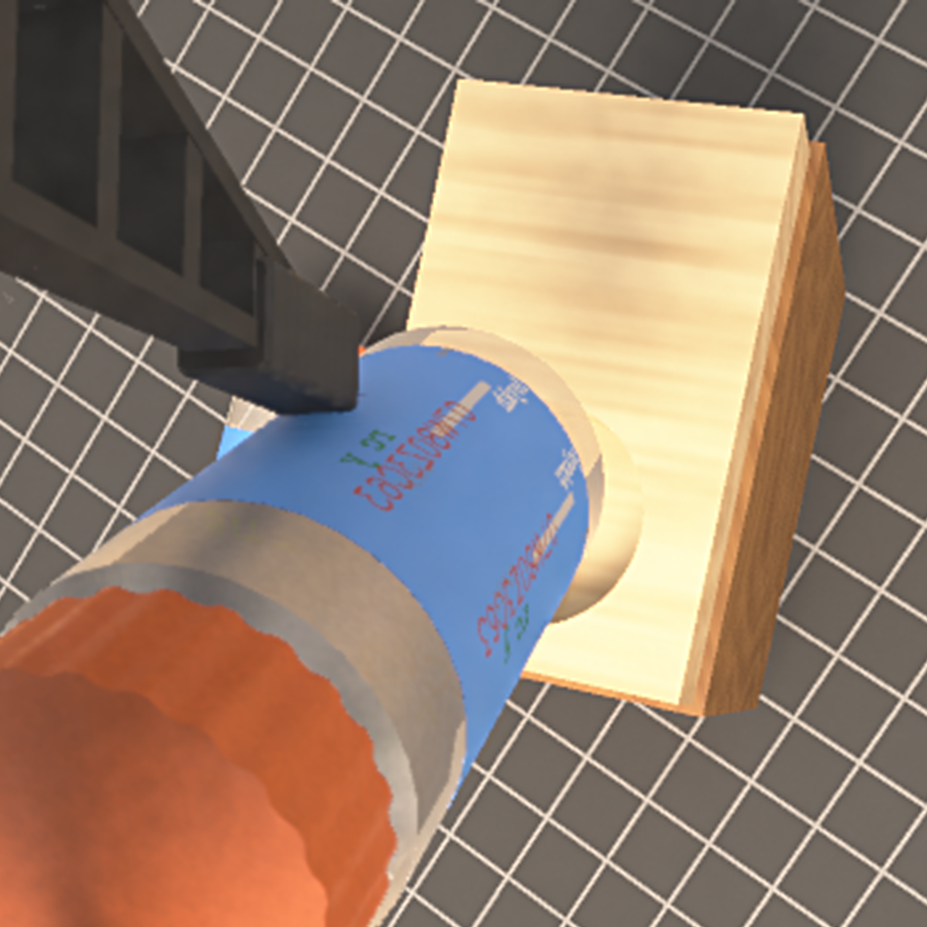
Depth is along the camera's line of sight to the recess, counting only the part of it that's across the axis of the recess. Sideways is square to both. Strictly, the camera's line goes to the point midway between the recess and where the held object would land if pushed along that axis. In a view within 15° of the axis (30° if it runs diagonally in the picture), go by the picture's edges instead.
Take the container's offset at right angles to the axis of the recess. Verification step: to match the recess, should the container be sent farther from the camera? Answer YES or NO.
YES

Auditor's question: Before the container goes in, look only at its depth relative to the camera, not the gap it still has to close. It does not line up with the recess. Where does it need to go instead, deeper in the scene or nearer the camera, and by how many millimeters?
Deeper in the scene, 9.8 mm

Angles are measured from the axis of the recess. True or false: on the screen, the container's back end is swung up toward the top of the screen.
False

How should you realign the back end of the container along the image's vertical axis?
Tilt it up

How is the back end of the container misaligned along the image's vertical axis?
Tilted down
